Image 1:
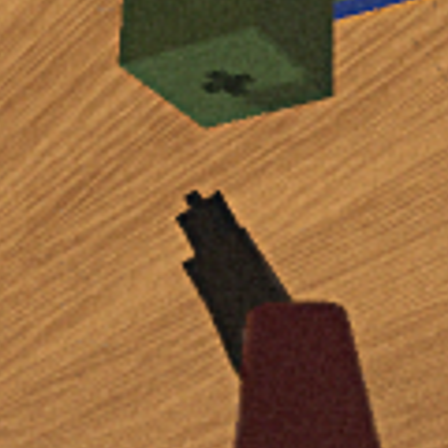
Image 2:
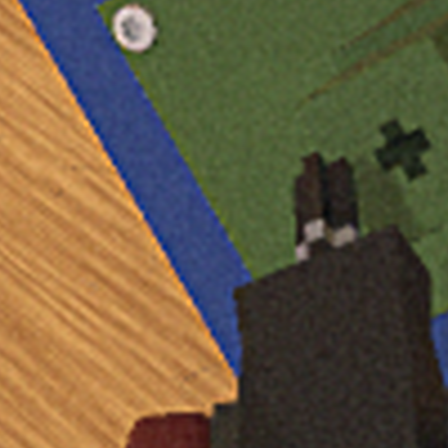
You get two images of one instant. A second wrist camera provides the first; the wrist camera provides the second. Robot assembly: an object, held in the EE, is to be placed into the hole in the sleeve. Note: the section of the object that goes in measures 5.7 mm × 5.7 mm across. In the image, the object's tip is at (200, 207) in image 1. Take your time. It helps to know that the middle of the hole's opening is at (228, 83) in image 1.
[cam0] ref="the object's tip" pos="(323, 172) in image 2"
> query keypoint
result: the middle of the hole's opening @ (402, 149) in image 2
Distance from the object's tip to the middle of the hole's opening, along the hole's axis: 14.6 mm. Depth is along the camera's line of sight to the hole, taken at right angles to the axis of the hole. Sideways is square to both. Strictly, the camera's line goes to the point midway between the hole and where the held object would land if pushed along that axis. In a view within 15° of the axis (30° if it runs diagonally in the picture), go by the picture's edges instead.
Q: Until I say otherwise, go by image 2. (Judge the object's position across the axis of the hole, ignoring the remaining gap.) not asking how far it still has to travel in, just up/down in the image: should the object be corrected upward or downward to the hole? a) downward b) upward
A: a
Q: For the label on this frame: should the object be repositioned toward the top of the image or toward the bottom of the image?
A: Bottom
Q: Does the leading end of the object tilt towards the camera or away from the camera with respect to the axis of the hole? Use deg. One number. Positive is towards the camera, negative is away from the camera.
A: -5
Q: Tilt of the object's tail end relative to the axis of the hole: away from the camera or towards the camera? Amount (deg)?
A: 5° towards
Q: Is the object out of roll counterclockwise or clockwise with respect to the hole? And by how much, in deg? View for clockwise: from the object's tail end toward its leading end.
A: 10° clockwise
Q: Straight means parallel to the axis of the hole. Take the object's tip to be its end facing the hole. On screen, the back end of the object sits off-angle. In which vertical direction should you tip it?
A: Up
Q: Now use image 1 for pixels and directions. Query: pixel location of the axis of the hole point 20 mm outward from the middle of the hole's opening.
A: (222, 246)
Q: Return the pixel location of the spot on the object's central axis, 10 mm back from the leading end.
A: (230, 264)
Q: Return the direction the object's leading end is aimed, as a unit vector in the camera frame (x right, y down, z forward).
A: [-0.39, -0.55, 0.74]
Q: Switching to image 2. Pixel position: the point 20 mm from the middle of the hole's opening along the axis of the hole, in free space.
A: (319, 223)
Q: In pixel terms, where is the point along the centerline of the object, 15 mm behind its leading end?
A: (332, 289)
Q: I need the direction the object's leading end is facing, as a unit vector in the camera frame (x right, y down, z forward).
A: [-0.01, -0.56, 0.83]
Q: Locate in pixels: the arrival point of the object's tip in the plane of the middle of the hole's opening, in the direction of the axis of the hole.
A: (383, 122)
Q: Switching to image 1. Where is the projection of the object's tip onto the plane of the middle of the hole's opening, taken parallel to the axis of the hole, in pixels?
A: (204, 91)
